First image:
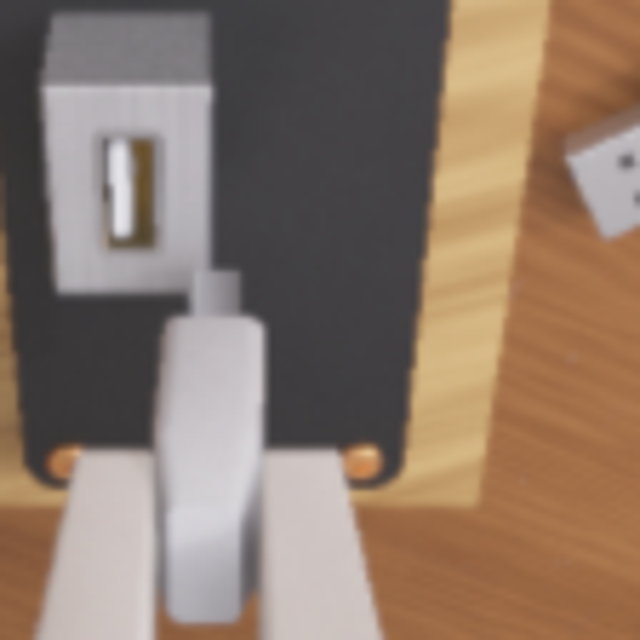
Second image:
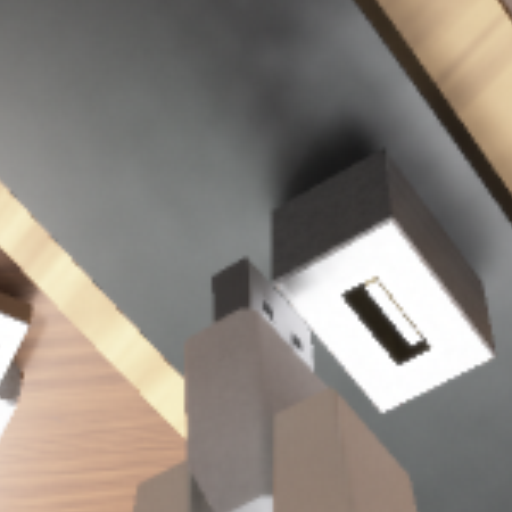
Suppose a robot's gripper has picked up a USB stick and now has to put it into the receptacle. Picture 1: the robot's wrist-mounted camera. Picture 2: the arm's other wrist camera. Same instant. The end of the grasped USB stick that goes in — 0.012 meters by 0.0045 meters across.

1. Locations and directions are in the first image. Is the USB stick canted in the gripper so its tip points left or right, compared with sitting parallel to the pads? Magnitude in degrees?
2° right
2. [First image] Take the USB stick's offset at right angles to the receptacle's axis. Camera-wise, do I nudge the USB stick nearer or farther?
nearer
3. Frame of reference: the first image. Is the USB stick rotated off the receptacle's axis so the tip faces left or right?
right
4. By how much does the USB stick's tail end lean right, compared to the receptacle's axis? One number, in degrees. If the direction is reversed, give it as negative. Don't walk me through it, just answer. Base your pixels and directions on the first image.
-2
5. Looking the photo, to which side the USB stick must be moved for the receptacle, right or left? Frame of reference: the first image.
Left
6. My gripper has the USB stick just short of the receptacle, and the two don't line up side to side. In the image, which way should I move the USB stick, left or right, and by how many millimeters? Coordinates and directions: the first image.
Left, 8.7 mm
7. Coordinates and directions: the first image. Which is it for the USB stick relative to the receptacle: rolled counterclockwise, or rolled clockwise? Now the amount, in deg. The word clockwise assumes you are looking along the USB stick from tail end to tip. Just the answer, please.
0°
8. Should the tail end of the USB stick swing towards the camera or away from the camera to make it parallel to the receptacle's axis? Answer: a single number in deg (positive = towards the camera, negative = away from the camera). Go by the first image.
-3
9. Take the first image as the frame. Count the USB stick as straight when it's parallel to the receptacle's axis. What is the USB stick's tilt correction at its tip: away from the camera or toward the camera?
The tip needs 3° toward the camera.
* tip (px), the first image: (217, 322)
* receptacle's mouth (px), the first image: (129, 195)
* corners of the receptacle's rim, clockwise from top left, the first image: (101, 138), (153, 138), (156, 249), (106, 249)
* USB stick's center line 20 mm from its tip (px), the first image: (210, 454)
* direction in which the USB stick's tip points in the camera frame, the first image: [0.04, -0.58, 0.81]
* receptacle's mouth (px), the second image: (387, 321)
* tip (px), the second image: (261, 301)
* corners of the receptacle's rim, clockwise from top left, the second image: (338, 294), (376, 274), (434, 348), (397, 367)
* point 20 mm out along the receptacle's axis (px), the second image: (399, 447)
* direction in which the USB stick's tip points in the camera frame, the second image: [-0.06, -0.64, 0.76]
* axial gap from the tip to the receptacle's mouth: 3.5 mm
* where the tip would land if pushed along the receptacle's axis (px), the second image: (261, 281)
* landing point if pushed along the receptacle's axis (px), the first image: (217, 300)
